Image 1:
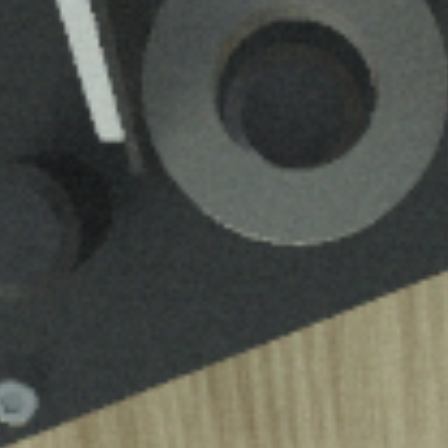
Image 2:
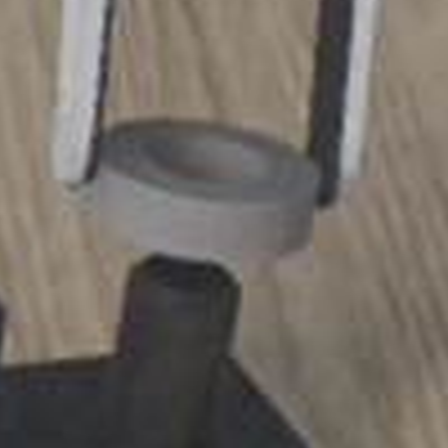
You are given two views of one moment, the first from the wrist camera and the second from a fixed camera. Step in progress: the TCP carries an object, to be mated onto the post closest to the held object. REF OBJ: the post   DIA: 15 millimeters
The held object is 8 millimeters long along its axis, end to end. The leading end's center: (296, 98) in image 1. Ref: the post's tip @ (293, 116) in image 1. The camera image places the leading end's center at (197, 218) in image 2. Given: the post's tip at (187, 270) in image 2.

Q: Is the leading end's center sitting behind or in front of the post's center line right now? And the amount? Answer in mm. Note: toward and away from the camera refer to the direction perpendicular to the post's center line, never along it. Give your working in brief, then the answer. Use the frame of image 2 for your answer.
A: Leading end at (197, 218), post at (187, 270)
Gap along the axis ≈ 6.7 mm
Pushed straight on, it lands at (188, 263)
Its miss has a component of 7.3 px away from the viewer
Scale that way ≈ 3.92 px/mm
Offset = 7.3 / 3.92 = 1.9 mm
=> 1.9 mm behind

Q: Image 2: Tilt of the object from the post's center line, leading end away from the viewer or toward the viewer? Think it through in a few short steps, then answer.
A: Leading end at (197, 218)
10 mm back along its center line: (209, 145)
If it were straight, that would be at (210, 150)
The difference has a component of 5.6 px away from the viewer
At about 3.8 px/mm, that's 5.6 / 3.8 = 1.5 mm
Its tail end leans asin(1.5 / 10) = 9° that way, so its leading end points toward the viewer
=> Toward
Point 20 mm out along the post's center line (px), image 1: (293, 120)
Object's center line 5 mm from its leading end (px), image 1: (295, 91)
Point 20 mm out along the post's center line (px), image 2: (214, 135)
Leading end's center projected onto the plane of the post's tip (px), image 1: (295, 98)

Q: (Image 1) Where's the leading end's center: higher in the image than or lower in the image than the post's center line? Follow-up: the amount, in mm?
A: 1.8 mm higher

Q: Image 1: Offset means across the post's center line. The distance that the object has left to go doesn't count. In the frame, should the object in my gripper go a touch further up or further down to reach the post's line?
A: down
